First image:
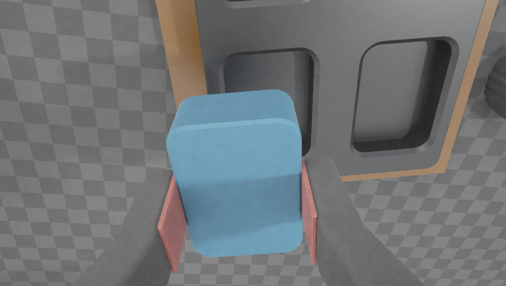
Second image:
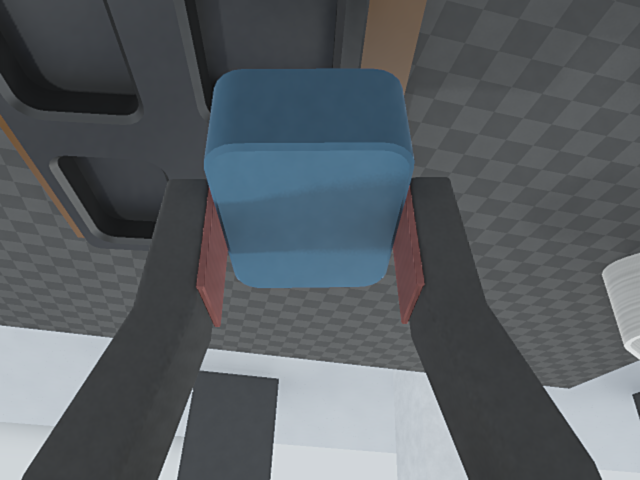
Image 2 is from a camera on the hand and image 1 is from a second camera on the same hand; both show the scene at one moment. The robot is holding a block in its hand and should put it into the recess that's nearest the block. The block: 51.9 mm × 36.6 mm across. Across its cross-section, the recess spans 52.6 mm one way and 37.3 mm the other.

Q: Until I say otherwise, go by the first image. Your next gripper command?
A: Tilt the block's rear end 3° to the right, pivoting on its leading end. Shift the block 13.9 mm to the right and 2.5 mm away from the viewer. Then push it straight in.

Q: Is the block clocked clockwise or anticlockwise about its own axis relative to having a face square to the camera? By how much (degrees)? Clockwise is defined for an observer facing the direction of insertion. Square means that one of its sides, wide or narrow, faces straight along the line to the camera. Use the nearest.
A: Anticlockwise, 7°
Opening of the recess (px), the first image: [270, 114]
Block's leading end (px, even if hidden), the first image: [241, 160]
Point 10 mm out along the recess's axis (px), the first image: [273, 125]
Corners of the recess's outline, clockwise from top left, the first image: [221, 58], [316, 51], [311, 159], [233, 166]
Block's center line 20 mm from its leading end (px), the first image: [241, 198]
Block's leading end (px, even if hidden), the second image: [309, 159]
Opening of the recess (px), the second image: [263, 56]
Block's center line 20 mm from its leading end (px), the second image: [310, 233]
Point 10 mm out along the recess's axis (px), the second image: [259, 81]
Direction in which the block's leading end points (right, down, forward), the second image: [-0.02, -0.85, 0.53]
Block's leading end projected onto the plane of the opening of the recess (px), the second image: [316, 63]
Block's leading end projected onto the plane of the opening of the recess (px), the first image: [238, 114]
